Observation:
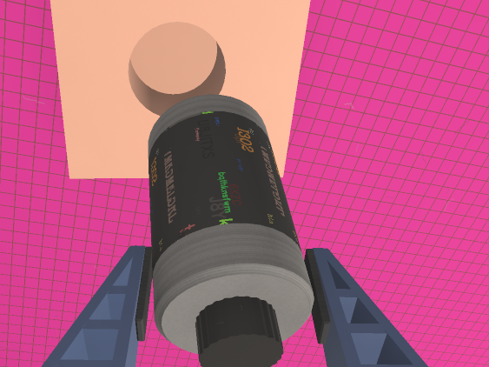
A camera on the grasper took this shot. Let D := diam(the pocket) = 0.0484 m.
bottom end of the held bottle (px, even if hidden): [207, 143]
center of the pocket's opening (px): [177, 72]
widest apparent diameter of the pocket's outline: 97 px
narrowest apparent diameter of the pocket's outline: 96 px
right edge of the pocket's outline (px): [225, 62]
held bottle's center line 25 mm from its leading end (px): [214, 186]
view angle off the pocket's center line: 18°
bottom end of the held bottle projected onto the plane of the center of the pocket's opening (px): [192, 82]
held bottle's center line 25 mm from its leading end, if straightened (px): [214, 173]
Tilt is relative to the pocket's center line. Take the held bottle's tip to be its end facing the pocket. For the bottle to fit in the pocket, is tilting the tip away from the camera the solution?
Yes
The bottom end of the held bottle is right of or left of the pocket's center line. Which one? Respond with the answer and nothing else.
right
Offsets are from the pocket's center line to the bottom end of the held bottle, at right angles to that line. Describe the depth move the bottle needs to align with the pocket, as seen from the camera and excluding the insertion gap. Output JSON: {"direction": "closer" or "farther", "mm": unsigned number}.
{"direction": "closer", "mm": 7}
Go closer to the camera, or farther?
Closer.
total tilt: 13°
